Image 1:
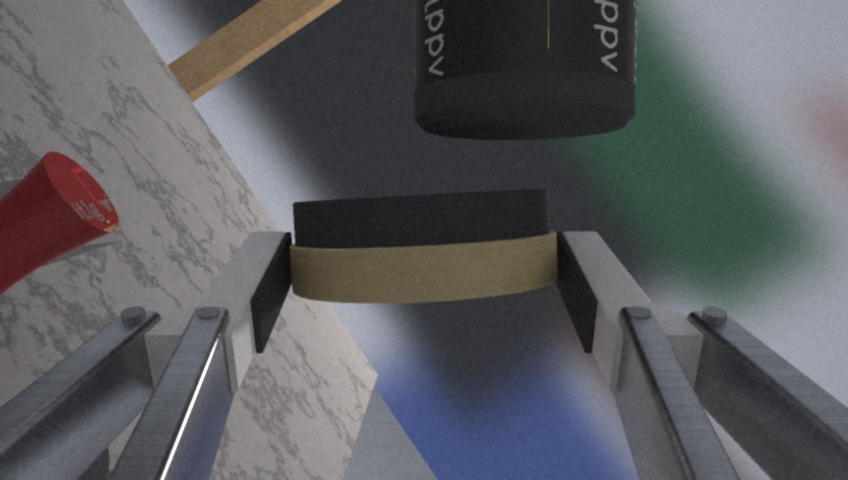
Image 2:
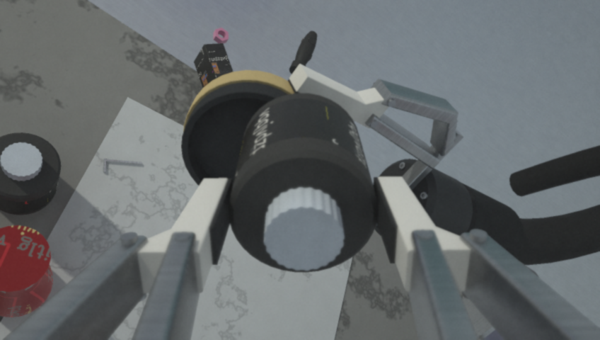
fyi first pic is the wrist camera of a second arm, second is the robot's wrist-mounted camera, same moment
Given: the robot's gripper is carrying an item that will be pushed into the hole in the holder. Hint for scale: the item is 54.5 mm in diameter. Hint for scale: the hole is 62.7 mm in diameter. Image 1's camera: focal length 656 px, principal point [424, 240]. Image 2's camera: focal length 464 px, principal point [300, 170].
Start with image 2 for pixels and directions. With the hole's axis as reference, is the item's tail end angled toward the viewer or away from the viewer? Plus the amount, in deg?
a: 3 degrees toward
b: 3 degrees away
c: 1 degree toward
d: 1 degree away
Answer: a
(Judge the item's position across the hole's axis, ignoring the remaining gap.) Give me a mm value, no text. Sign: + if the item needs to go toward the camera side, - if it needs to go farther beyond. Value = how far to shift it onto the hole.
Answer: -16
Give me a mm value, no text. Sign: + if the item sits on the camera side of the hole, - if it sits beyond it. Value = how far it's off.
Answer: 16
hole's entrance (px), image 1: [420, 196]
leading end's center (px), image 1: [522, 128]
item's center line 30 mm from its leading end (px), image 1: [522, 8]
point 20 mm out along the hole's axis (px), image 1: [416, 122]
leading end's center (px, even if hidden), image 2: [301, 146]
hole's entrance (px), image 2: [249, 154]
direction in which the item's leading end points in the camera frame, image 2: [-0.01, -0.50, 0.87]
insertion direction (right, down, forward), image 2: [0.00, -0.55, 0.84]
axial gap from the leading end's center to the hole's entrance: 16 mm
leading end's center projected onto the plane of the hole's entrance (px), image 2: [301, 130]
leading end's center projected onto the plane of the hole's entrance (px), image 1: [524, 190]
